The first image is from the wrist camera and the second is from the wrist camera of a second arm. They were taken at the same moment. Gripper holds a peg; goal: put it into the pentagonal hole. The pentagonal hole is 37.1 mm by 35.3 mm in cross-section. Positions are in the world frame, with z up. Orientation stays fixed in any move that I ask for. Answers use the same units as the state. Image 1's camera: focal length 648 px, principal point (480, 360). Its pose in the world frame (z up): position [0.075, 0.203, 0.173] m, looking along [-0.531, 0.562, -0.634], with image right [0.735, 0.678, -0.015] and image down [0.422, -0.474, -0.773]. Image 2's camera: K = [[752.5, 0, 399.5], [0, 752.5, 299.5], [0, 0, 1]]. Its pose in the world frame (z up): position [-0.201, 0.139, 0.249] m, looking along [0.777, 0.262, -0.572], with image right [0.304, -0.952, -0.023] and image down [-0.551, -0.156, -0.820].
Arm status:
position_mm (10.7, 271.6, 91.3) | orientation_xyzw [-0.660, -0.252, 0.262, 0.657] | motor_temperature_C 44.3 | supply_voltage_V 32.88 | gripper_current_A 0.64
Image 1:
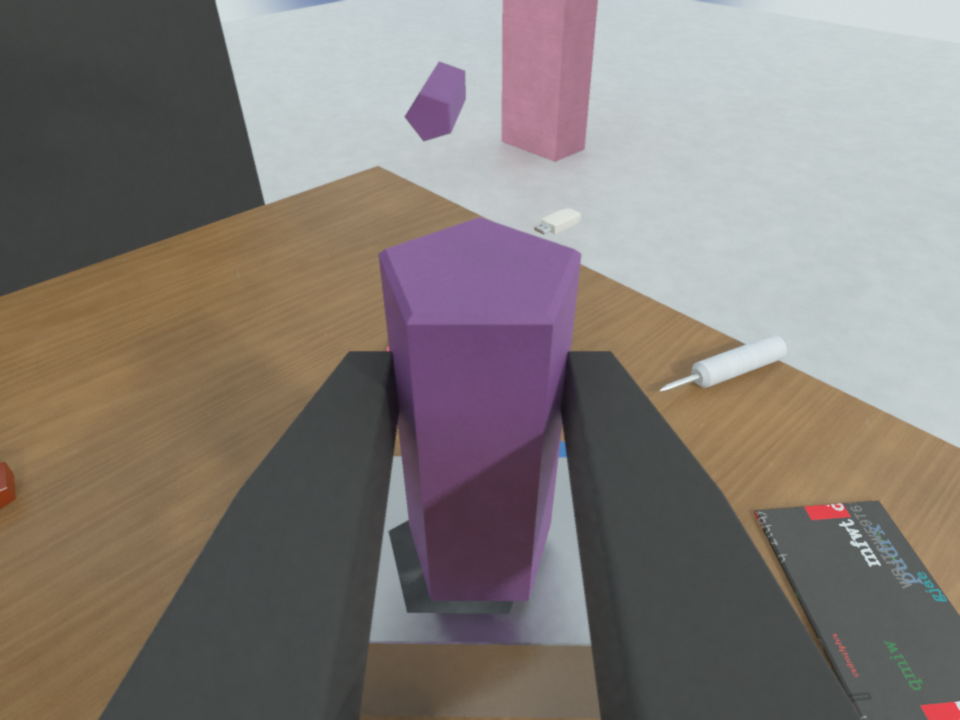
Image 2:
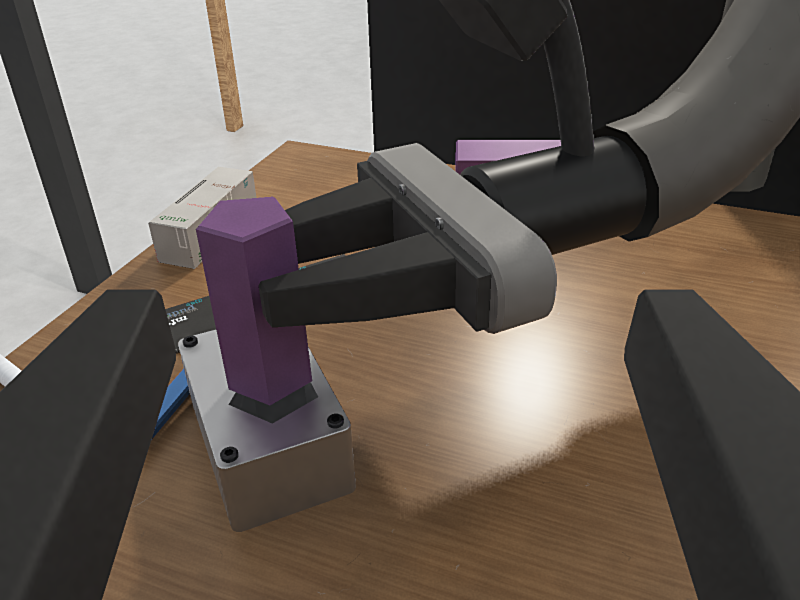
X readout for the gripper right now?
10.7 mm
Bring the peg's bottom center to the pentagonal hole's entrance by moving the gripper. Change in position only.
(-3.8, -2.7, -3.0)
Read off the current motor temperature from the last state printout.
44.3 C
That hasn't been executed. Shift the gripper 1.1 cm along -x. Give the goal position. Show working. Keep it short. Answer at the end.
Now at (10.7, 271.6, 91.3)
Move by (-11.0, 0.0, 0.0)
x: 10.7 - 11.0 = -0.3
y: 271.6 + 0.0 = 271.6
z: 91.3 + 0.0 = 91.3
Answer: (-0.3, 271.6, 91.3)
